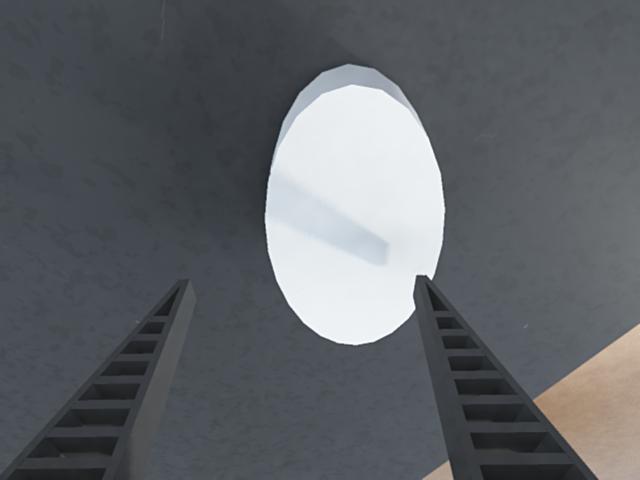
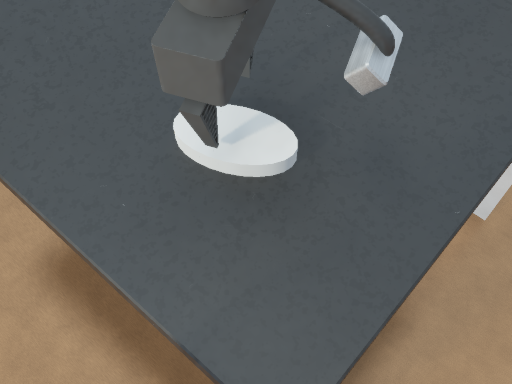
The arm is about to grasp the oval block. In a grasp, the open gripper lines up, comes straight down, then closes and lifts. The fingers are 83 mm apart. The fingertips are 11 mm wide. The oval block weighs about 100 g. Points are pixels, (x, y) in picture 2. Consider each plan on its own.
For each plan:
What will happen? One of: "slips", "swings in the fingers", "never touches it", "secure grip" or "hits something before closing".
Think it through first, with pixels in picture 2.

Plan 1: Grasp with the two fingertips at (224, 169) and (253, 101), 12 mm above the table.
Way in: clear.
The fingers overlap it by 7 mm from their tips.
Width at the pads: 63 mm
Once gripped, the pads press on it head-on.
Weight: about 100 g
Center of mass: (235, 139), 2 mm horizontally from the middle of where it's gripped
The pads can hold that.
Answer: secure grip

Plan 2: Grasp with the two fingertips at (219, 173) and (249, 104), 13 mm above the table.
Way in: clear.
The fingers overlap it by 6 mm from their tips.
Width at the pads: 63 mm
Once gripped, the pads press on it head-on.
Weight: about 100 g
Center of mass: (235, 139), 0 mm horizontally from the middle of where it's gripped
The pads can hold that.
Answer: secure grip

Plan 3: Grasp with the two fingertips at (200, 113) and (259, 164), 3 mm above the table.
Way in: a finger hits the oval block at (264, 151).
Answer: hits something before closing

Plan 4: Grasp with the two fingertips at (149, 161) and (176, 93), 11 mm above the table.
Way in: clear.
Between the pads: nothing. They close 5 mm to the side of it.
Answer: never touches it

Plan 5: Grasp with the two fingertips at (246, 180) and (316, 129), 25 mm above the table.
Way in: clear.
Between the pads: nothing. They close 5 mm short of it.
Answer: never touches it
